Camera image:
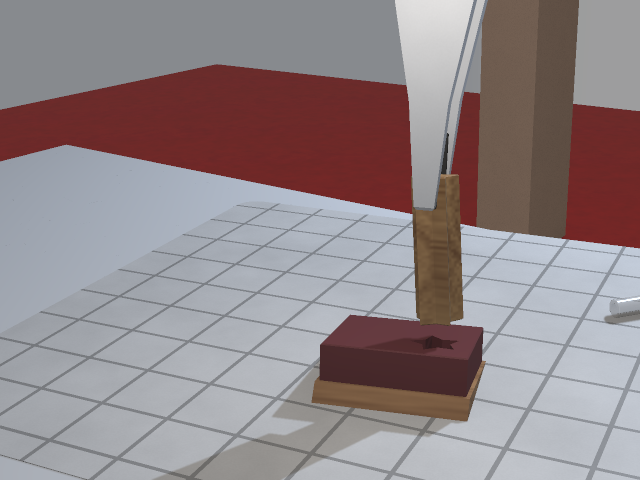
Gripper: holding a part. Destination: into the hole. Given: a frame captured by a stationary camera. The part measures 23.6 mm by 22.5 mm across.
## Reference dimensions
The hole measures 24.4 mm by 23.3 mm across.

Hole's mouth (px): [435, 343]
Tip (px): [438, 320]
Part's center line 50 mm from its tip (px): [434, 221]
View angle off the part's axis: 75.1°
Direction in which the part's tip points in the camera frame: [0.06, 0.98, 0.17]
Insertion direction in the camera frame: [-0.02, 0.98, 0.20]
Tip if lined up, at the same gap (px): [436, 324]
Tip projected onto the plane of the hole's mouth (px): [437, 339]
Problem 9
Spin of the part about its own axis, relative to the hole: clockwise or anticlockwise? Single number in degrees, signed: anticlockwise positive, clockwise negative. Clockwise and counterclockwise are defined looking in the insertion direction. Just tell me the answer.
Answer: -17.6
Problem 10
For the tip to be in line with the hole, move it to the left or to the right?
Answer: Left
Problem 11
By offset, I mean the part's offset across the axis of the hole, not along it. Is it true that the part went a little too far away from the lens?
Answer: Yes
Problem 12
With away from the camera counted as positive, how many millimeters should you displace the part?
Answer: -7 mm
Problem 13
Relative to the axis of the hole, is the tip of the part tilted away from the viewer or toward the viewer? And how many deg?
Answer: Toward, 0.9°
